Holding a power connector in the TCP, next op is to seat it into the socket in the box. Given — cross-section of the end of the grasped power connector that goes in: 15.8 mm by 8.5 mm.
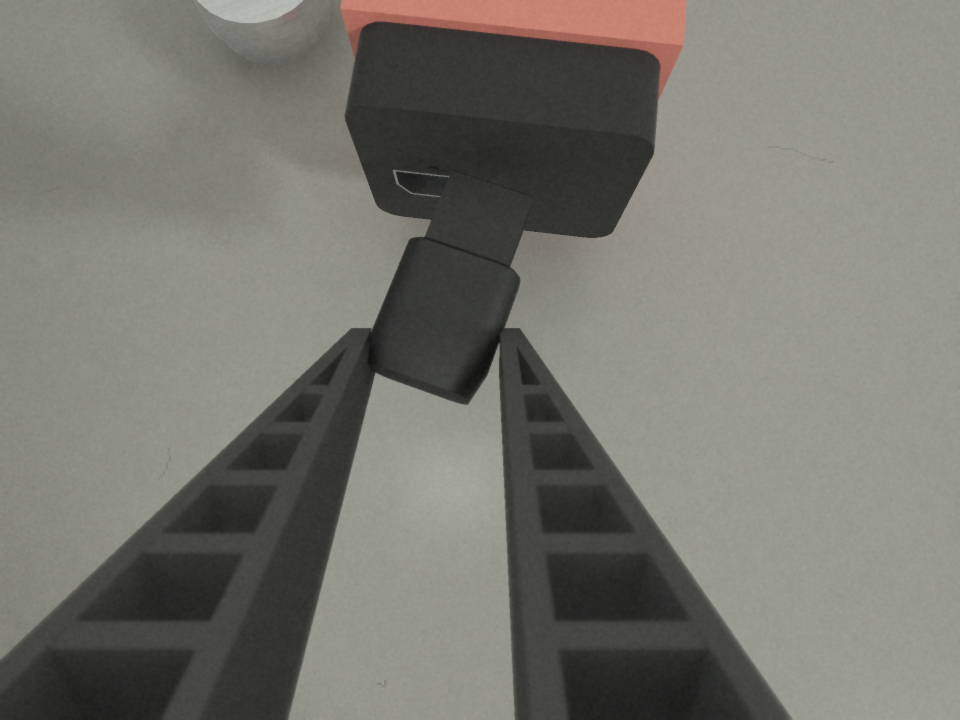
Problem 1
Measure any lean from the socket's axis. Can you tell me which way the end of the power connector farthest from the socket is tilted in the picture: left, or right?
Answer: Left

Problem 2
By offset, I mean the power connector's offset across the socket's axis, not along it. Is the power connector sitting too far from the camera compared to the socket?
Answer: No

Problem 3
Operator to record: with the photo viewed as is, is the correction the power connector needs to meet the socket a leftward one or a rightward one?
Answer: Leftward

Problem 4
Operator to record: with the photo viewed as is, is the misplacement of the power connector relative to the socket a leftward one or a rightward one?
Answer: Rightward

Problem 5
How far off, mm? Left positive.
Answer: -11.2 mm
